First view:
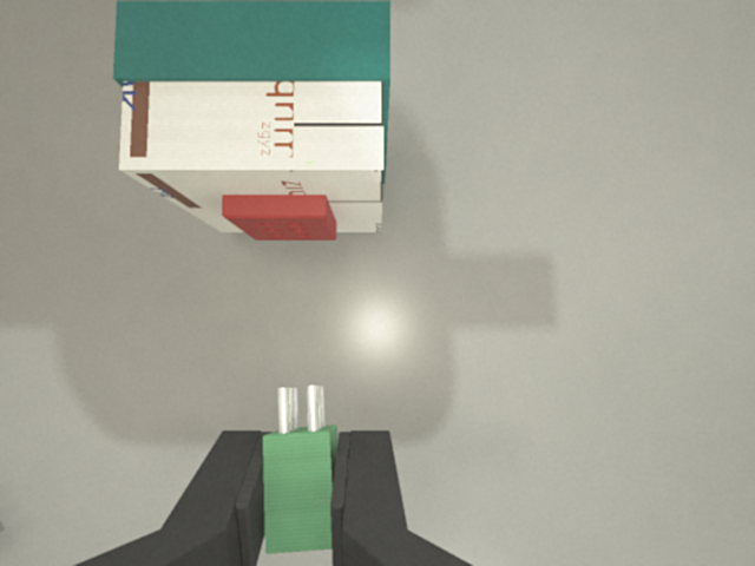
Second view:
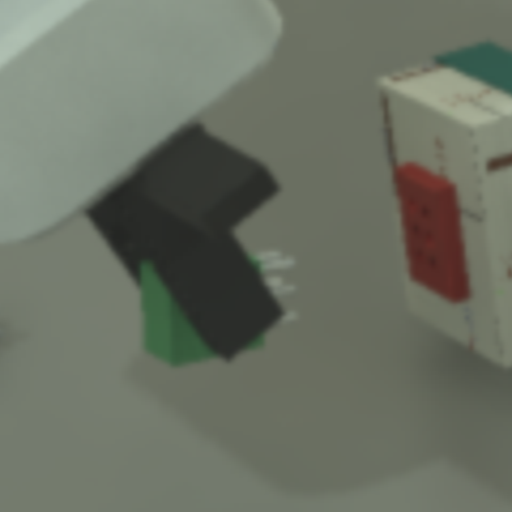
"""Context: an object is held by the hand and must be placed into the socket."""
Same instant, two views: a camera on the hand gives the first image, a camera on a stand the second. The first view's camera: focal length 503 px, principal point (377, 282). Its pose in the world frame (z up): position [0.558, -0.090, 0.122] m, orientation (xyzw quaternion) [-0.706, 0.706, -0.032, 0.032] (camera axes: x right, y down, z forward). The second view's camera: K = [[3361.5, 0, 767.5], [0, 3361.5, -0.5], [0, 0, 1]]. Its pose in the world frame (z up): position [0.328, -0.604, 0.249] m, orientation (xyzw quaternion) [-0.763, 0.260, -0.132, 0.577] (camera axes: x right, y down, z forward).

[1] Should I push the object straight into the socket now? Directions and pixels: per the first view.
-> No. Tilt the object's tail end 3° left and 8° away from the camera, pivoting on its tip. Shift the object 3 mm left and 1 mm away from the camera. Then push it straight in.
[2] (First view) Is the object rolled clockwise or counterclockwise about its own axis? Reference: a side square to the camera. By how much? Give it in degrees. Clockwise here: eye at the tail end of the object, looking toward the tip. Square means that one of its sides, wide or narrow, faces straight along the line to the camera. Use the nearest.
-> counterclockwise, 9°
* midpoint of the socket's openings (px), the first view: (285, 230)
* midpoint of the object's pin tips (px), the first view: (301, 387)
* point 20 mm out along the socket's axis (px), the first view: (284, 335)
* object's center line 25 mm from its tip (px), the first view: (307, 531)
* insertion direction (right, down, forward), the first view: [0.00, -1.00, 0.09]
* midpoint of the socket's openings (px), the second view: (422, 235)
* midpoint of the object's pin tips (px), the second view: (286, 286)
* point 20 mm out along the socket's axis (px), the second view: (325, 266)
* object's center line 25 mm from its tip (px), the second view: (160, 314)
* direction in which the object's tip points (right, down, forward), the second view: [0.79, -0.14, 0.59]
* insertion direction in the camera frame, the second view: [0.83, -0.25, 0.50]
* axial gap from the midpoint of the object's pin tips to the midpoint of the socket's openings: 30 mm
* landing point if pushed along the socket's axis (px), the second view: (431, 240)
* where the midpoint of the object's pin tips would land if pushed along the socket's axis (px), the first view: (303, 230)
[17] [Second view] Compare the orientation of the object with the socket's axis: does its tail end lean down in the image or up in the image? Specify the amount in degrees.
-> up, 5°
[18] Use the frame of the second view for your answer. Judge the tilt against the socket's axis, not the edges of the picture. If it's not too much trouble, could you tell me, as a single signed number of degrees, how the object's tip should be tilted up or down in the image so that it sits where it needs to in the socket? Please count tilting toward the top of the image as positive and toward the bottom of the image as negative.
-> +5°
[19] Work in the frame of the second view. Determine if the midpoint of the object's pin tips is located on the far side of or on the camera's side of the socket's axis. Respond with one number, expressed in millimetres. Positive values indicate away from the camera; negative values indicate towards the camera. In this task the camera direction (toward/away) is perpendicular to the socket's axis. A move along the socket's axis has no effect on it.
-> -3
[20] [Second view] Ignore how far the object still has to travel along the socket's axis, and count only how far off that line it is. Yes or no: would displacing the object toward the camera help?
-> No
